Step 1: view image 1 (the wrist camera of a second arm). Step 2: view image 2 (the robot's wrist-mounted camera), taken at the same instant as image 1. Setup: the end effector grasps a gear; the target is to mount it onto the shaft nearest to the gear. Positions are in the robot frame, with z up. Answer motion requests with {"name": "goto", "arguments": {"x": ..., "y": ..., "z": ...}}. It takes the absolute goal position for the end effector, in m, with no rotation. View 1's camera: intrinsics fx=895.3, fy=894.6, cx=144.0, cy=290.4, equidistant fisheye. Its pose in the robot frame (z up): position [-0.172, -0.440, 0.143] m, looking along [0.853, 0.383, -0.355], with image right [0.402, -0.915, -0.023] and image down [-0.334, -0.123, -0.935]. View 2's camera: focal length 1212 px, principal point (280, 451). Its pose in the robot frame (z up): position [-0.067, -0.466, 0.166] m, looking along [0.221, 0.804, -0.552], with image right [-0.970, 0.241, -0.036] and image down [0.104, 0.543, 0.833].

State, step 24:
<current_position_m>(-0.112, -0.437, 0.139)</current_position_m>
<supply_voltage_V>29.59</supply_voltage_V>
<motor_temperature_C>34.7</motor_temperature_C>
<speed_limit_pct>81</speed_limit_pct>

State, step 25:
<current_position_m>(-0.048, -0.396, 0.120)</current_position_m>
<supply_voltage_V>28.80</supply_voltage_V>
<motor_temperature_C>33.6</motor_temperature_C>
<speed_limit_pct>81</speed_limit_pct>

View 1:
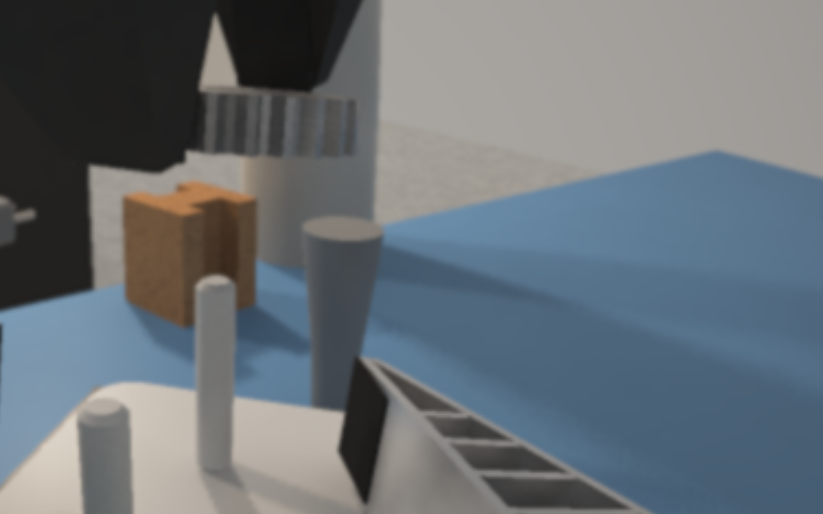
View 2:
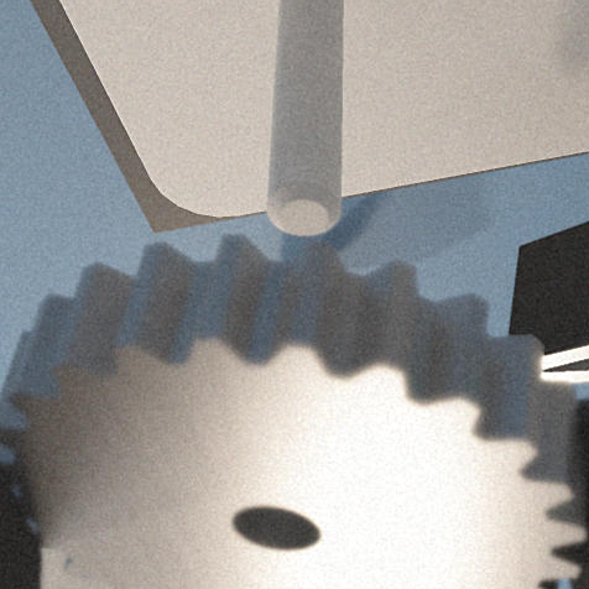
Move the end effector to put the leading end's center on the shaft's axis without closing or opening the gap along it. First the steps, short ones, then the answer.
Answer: Now at (-0.048, -0.396, 0.120)
Move by (0.000, 0.001, 0.000)
x: -0.048 + 0.000 = -0.048
y: -0.396 + 0.001 = -0.395
z: 0.120 + 0.000 = 0.120
=> {"name": "goto", "arguments": {"x": -0.048, "y": -0.395, "z": 0.120}}
